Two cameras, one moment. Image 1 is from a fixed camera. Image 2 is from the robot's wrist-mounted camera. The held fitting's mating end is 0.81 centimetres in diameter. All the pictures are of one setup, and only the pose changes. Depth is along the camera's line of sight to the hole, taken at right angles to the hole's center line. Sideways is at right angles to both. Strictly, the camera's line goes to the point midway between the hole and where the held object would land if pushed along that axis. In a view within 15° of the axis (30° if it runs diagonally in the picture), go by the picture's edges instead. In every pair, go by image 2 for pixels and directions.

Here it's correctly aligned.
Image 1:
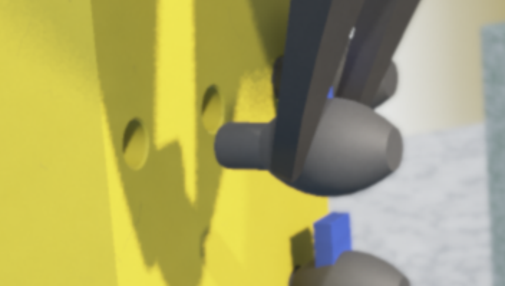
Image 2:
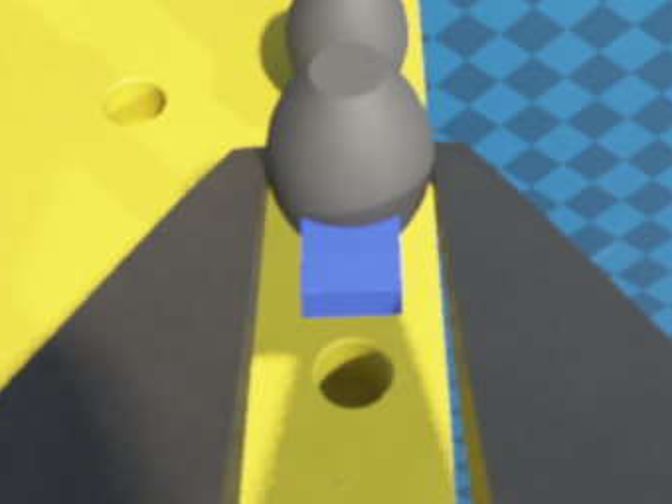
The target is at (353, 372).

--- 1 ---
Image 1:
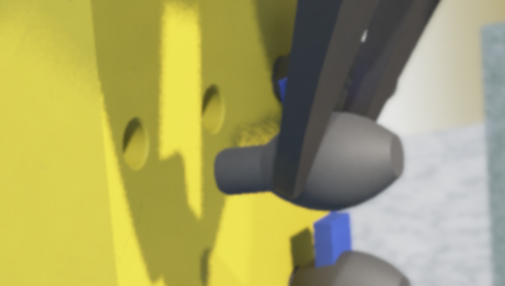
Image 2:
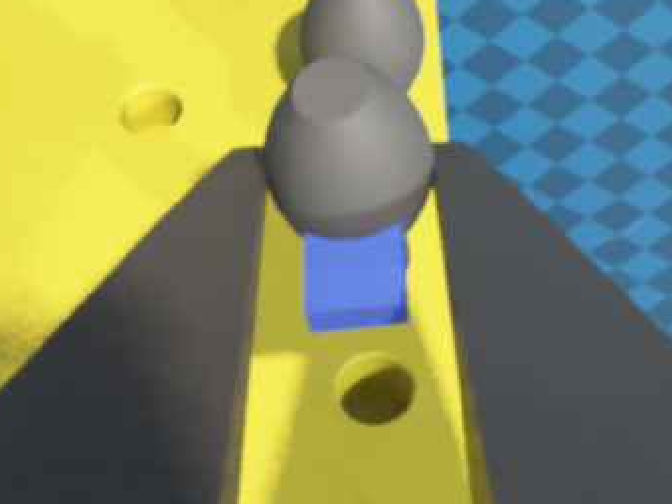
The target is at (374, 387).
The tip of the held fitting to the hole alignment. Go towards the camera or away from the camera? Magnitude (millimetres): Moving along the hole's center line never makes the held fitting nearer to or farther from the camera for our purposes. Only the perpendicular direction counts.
towards, 5 mm
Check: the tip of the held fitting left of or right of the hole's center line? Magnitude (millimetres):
right, 1 mm
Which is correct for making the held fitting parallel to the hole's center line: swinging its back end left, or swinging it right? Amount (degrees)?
right, 5.8°
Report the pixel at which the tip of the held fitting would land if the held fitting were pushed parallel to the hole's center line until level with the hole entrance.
(379, 351)

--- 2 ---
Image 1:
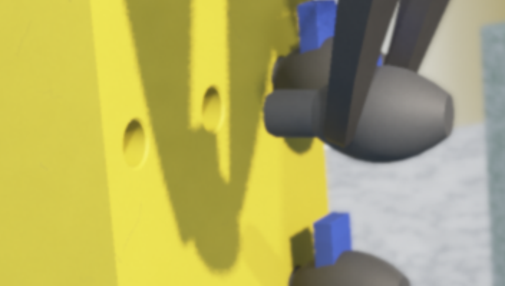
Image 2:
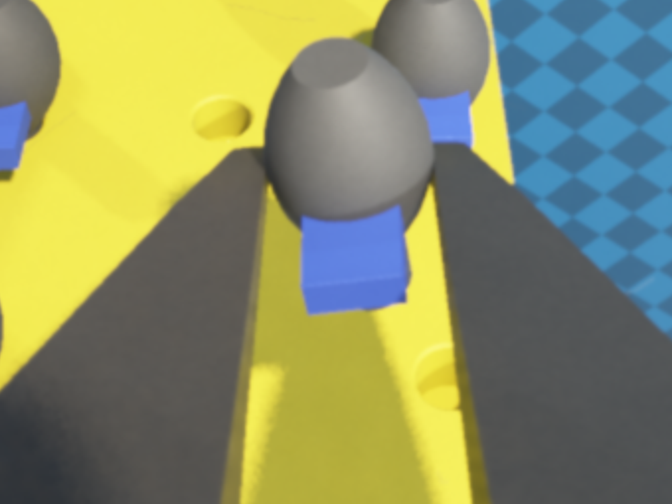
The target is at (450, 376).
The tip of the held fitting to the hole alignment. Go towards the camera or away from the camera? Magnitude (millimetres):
away, 4 mm
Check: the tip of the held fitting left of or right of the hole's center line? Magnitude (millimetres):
left, 8 mm
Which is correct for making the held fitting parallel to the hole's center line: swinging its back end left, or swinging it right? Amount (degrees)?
right, 7.7°
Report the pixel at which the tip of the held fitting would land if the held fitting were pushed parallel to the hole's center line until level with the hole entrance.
(375, 406)

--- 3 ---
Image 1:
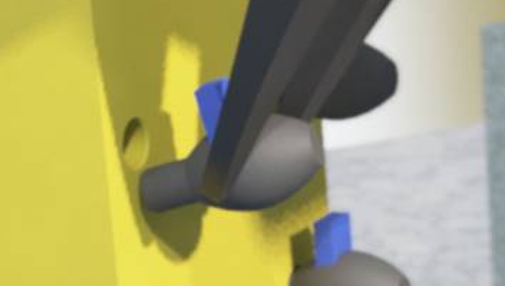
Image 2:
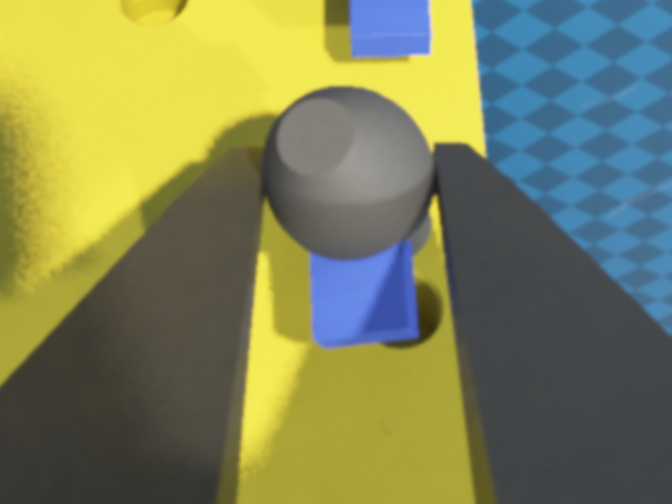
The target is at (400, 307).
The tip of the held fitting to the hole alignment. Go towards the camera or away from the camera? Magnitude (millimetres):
towards, 9 mm
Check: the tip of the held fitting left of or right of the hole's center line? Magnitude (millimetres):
left, 1 mm
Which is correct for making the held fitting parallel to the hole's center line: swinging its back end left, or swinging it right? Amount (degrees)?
right, 14.0°
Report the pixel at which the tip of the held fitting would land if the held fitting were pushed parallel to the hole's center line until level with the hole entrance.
(397, 233)

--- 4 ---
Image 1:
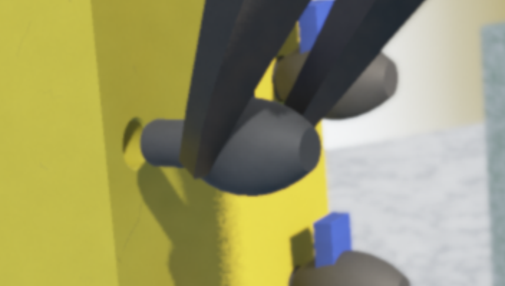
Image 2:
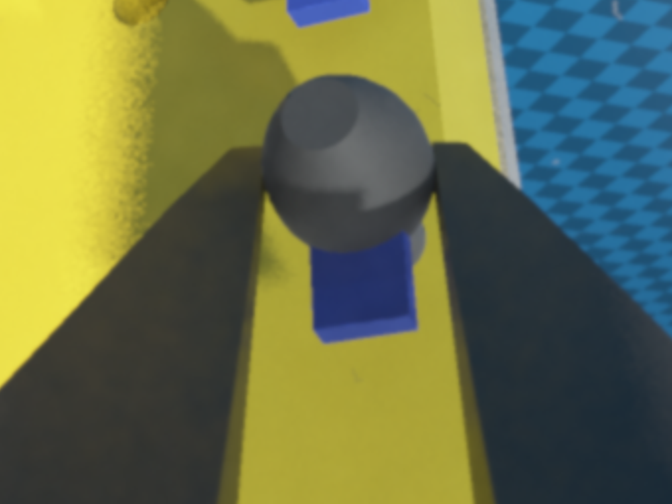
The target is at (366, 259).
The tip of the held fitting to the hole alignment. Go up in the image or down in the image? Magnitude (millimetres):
up, 1 mm
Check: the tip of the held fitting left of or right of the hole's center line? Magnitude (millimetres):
right, 5 mm
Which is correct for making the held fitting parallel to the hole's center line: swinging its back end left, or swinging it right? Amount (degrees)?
left, 5.1°
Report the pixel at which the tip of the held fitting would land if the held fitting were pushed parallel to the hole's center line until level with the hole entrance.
(406, 263)

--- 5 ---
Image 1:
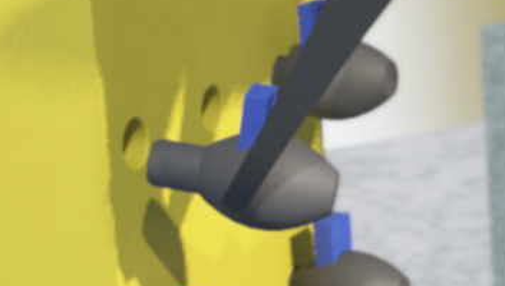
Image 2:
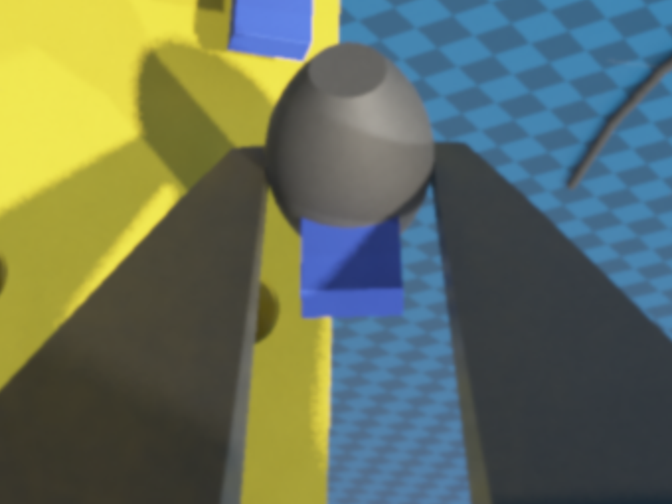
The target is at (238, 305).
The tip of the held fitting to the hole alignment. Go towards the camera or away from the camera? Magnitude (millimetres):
towards, 5 mm
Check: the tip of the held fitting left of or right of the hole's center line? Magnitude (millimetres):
right, 9 mm
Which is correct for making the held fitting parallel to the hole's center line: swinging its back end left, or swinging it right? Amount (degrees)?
right, 20.3°
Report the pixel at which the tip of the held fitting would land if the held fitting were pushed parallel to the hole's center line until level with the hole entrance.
(329, 311)
